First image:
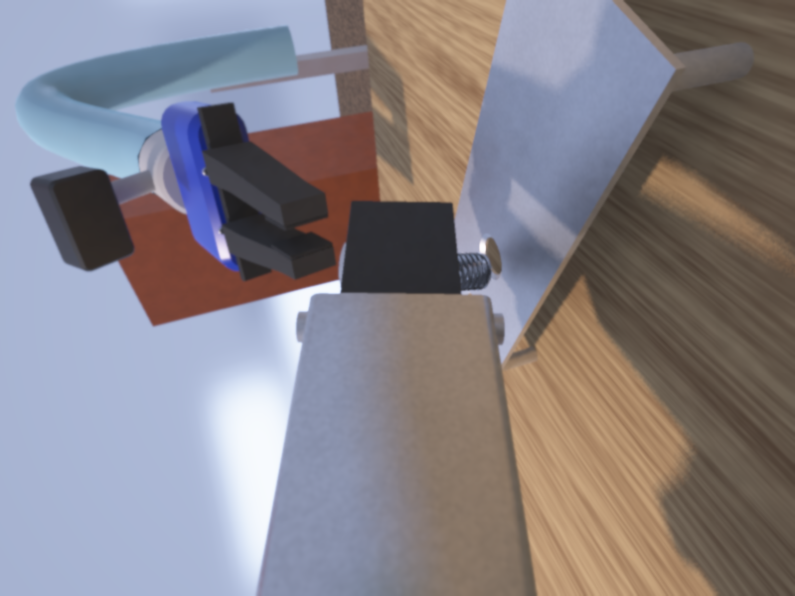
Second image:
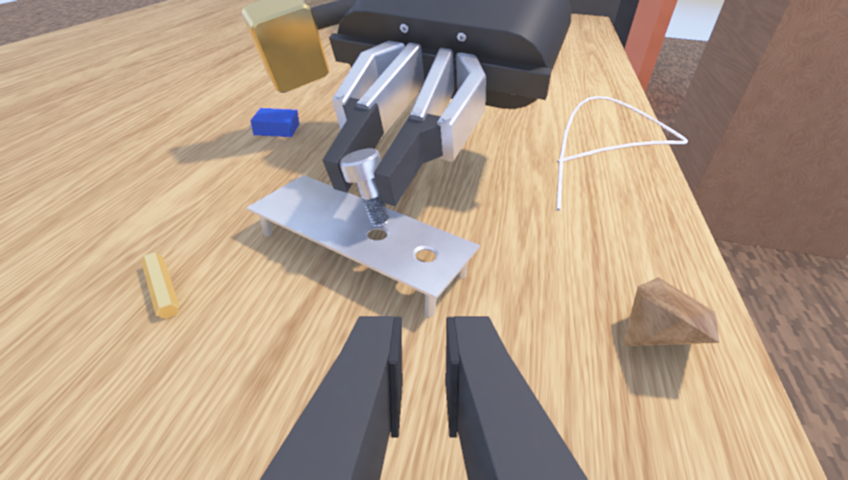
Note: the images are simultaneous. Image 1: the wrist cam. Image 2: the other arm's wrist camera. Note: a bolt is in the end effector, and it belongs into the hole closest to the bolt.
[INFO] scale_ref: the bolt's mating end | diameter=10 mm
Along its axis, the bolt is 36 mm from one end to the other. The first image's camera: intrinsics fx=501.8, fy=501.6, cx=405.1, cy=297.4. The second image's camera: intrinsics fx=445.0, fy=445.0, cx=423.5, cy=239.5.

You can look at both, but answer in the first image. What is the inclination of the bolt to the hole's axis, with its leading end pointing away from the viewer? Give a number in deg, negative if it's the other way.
15
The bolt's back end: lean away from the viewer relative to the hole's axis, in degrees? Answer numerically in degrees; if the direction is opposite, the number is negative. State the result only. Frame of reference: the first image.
-15
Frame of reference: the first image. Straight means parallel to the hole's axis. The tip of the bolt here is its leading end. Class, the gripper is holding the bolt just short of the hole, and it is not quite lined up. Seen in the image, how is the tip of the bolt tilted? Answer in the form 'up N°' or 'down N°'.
down 10°
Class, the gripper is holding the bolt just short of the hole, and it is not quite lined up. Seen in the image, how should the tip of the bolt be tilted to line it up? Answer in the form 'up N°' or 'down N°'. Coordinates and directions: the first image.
up 10°
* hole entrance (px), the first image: (490, 256)
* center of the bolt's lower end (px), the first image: (481, 271)
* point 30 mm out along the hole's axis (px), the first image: (382, 284)
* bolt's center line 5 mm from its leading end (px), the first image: (465, 271)
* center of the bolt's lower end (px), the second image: (380, 221)
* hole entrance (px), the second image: (377, 233)
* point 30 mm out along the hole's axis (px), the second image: (375, 181)
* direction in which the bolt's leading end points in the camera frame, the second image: [0.24, 0.84, 0.49]
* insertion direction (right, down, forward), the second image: [-0.04, 0.78, 0.62]
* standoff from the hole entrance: 4.6 mm
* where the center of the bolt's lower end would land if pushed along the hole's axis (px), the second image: (380, 229)
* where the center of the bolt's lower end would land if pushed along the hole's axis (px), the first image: (497, 267)
